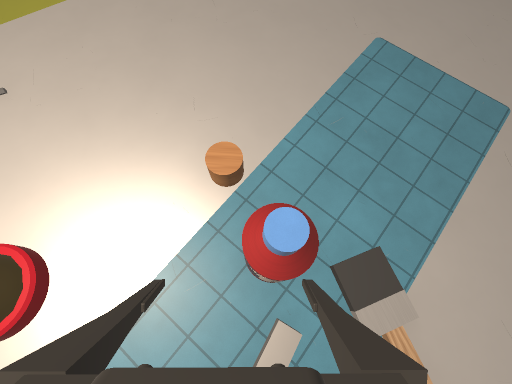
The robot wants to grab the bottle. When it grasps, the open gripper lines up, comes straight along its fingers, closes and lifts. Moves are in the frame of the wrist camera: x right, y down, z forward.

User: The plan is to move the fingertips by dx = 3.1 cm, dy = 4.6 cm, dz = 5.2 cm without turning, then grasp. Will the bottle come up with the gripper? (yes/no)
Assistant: no
